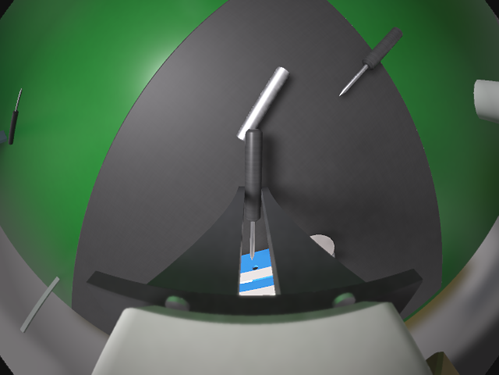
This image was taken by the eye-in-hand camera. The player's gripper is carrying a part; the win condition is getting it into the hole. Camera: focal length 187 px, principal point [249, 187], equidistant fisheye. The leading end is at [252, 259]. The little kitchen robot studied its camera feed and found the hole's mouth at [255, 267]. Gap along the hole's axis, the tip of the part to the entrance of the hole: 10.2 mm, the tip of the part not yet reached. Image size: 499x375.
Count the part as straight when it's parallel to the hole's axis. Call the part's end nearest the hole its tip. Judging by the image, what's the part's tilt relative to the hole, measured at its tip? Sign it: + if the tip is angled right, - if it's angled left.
-19°
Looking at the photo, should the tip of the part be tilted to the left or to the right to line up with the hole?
To the right.
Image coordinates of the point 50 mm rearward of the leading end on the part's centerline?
[253, 205]
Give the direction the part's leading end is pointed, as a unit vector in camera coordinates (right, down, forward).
[-0.01, 0.95, 0.32]
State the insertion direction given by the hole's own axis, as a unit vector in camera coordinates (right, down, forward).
[0.32, 0.87, 0.37]
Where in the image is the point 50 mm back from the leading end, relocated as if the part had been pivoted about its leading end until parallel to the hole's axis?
[229, 211]
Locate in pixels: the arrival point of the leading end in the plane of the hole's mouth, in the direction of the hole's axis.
[255, 267]
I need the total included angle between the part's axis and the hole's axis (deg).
19 deg
